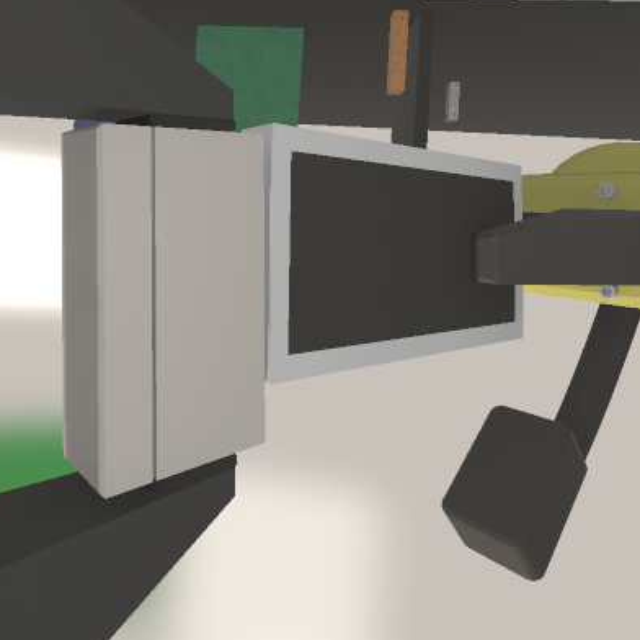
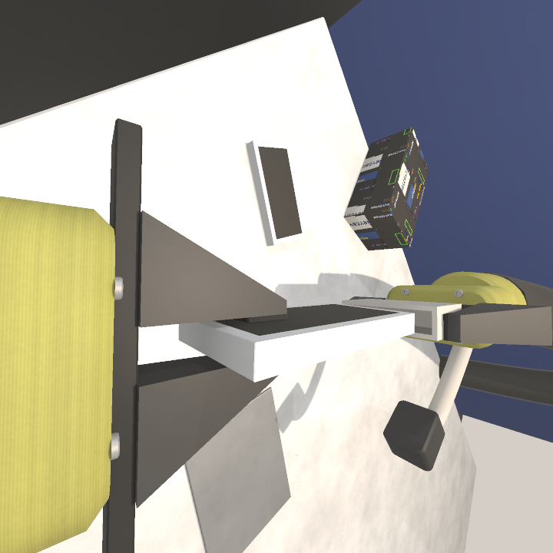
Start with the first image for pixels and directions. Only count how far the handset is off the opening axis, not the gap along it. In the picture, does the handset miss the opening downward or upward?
It misses upward in the picture.

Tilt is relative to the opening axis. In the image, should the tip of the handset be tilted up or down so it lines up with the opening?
down

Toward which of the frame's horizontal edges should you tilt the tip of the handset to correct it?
Toward the bottom edge
